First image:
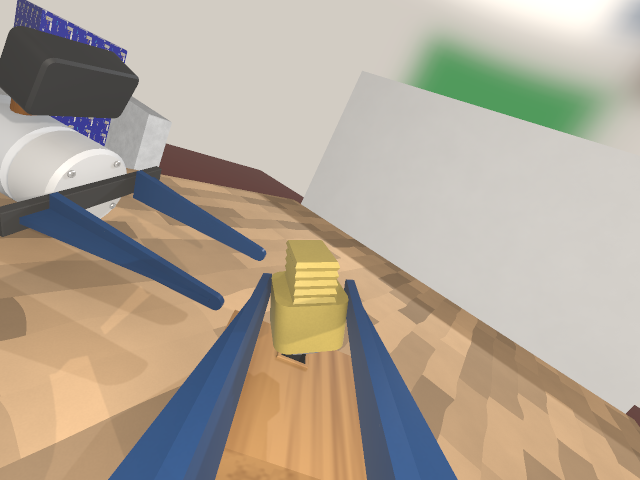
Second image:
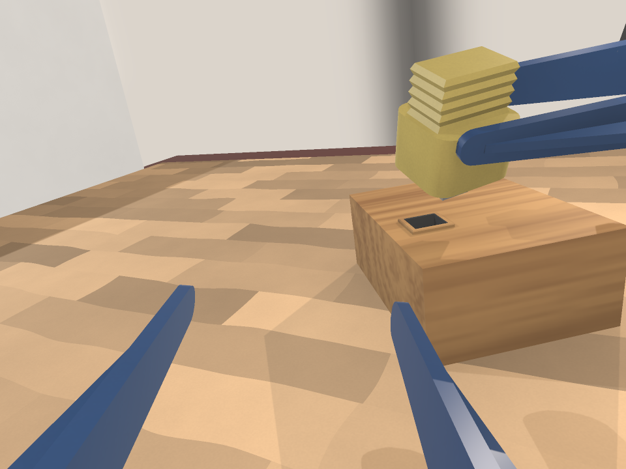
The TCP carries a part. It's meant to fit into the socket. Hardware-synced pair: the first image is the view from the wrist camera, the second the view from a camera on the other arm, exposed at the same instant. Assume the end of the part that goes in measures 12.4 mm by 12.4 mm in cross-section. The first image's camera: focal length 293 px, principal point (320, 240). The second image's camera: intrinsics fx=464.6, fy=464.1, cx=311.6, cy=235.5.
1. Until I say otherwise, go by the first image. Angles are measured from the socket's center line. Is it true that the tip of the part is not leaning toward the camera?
Yes
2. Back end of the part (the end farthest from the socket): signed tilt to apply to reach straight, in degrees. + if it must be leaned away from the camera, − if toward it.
5.7°
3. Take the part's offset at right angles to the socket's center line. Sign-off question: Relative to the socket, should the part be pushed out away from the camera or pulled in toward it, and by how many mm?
Out away from the camera, 9 mm
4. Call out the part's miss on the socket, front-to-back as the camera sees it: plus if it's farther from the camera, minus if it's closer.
-9 mm
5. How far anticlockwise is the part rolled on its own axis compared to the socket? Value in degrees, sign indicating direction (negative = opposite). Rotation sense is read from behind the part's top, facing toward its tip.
+13.2
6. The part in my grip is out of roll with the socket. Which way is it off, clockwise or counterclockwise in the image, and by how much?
Counterclockwise, by 13.2°.
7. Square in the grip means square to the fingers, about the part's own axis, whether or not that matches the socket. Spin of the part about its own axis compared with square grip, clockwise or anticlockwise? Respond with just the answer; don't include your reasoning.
anticlockwise
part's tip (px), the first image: (303, 345)
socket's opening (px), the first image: (294, 350)
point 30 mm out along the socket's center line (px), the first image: (318, 305)
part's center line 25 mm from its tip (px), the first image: (306, 300)
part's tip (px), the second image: (445, 188)
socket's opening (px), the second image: (425, 220)
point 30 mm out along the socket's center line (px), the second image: (421, 146)
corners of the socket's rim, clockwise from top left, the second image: (404, 218), (433, 213), (447, 222), (415, 228)
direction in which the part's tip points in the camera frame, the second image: [0.06, 0.76, 0.65]
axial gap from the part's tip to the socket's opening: 12 mm
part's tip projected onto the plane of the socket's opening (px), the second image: (446, 216)
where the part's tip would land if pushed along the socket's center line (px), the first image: (293, 363)
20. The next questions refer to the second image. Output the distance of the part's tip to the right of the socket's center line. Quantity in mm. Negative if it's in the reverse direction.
+8
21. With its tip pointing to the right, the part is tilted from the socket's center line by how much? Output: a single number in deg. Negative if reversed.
-8.1
